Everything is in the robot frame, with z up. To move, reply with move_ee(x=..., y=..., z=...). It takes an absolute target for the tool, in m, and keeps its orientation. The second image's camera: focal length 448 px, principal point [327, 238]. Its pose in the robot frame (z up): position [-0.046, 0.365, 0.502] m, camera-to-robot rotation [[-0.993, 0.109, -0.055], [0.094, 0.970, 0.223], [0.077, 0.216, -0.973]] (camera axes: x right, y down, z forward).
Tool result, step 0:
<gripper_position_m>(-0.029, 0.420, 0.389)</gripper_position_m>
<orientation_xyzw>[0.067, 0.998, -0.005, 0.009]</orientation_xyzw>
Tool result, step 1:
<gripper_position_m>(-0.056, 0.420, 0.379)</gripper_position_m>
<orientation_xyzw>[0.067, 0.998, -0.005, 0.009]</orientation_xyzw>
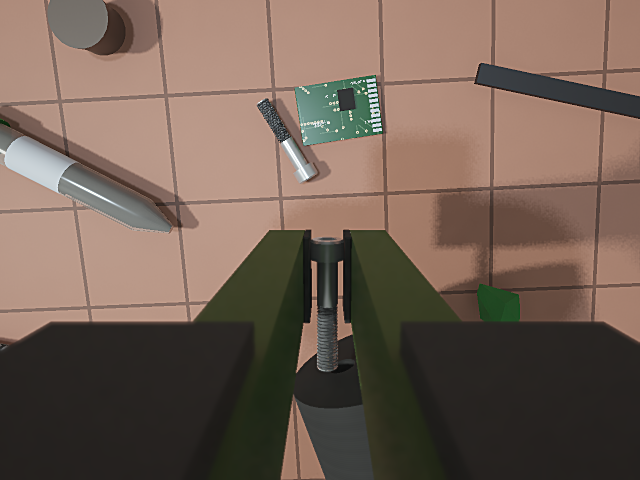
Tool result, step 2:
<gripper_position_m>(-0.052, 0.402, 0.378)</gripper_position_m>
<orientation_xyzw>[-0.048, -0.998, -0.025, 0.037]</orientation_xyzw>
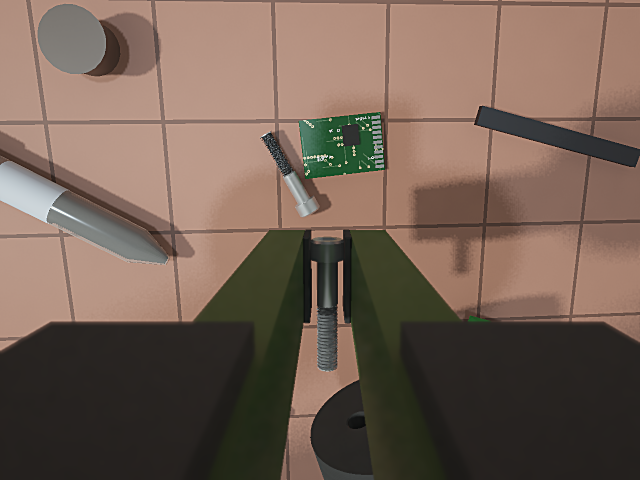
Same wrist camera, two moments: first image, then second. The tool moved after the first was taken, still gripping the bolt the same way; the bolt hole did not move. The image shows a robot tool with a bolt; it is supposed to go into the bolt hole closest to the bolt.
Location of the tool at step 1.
(-0.056, 0.420, 0.379)

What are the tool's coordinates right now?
(-0.052, 0.402, 0.378)
